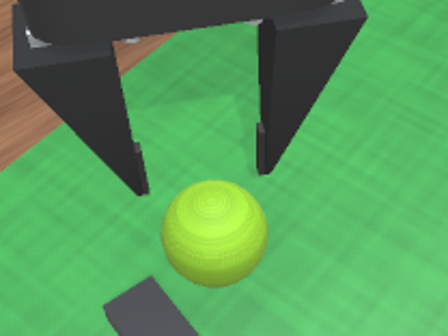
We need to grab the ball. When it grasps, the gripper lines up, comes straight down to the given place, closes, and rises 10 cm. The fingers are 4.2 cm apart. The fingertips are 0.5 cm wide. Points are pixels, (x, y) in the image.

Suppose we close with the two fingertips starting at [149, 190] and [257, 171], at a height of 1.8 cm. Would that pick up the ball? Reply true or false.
false
